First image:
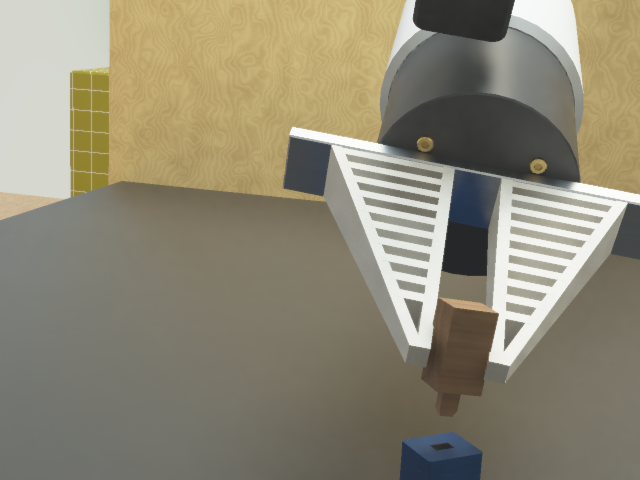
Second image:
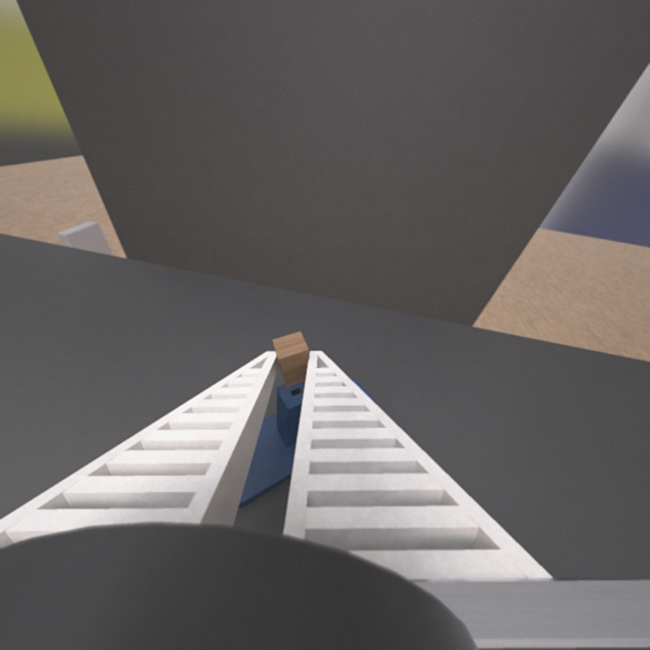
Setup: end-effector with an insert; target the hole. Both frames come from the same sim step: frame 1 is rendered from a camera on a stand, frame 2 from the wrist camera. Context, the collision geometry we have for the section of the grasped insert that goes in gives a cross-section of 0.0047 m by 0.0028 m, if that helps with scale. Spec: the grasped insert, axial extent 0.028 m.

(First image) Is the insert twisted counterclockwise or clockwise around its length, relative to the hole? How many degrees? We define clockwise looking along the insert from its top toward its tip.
clockwise, 10 degrees
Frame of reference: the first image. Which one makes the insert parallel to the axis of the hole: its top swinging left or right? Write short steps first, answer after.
Tip at (444, 415)
20 mm back along its center line: (461, 336)
If it were straight, that would be at (451, 336)
The difference has a component of 10.6 px right
At about 4.21 px/mm, that's 10.6 / 4.21 = 2.5 mm
Its top leans asin(2.5 / 20) = 7° that way, so its tip points left
So: left
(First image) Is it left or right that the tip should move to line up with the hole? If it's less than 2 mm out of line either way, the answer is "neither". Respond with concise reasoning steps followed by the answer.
Tip at (444, 415), hole at (442, 446)
Gap along the axis ≈ 8.2 mm
Pushed straight in, it lands at (442, 446)
Its miss has a component of 0.1 px right
Scale that way ≈ 4.12 px/mm
Offset = 0.1 / 4.12 = 0.0 mm
So: neither
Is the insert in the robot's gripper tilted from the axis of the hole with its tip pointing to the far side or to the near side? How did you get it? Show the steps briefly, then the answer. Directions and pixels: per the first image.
If it were straight, the insert would be seen about 68° from end-on
It's seen about 74° from end-on
Its top leans 74 - 68 = 6° to the far side, so its tip points to the near side
So: near side
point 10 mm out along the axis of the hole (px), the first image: (445, 408)
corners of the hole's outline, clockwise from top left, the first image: (430, 445), (447, 442), (453, 447), (436, 450)
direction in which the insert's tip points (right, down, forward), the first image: [-0.19, 0.97, 0.14]
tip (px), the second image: (296, 381)
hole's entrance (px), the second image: (296, 391)
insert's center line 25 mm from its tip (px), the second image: (291, 348)
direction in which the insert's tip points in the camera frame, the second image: [0.01, 0.69, 0.73]
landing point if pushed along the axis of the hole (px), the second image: (296, 391)
